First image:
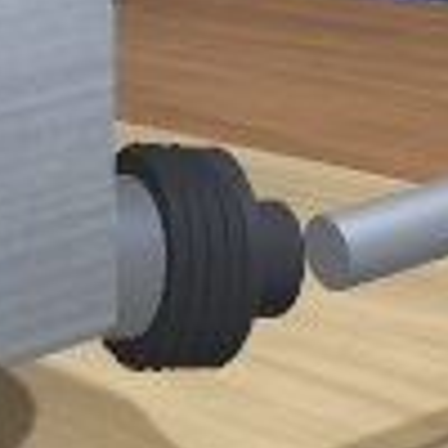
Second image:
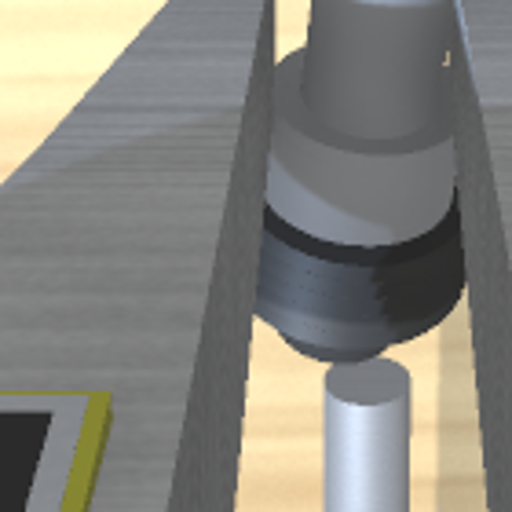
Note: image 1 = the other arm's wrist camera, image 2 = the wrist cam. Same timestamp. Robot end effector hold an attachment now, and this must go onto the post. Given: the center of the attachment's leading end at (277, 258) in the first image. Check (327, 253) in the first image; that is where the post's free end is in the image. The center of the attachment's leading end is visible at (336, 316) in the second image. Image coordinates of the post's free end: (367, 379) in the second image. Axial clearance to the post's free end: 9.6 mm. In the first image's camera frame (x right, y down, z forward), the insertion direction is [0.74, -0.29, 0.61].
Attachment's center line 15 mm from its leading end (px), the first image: (162, 257)
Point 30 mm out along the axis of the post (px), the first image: (117, 317)
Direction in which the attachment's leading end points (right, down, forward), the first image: [0.81, -0.03, 0.59]
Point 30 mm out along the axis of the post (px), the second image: (368, 137)
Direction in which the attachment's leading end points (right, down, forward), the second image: [-0.13, 0.84, 0.53]
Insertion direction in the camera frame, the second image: [-0.01, 0.95, 0.32]
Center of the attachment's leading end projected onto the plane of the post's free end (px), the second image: (336, 392)
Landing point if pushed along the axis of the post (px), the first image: (341, 239)

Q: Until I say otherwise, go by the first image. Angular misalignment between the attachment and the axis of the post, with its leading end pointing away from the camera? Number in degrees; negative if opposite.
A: -2

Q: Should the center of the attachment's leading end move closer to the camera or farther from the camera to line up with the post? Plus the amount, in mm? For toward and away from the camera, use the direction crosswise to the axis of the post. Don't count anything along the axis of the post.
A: Farther, 4.0 mm

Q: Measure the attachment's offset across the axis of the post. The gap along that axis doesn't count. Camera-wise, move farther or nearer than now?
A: Farther

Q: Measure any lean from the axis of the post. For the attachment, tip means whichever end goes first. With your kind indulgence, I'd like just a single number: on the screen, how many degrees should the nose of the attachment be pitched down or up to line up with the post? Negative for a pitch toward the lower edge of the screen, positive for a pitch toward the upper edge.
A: +15°

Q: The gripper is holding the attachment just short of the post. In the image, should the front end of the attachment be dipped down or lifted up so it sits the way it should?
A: up
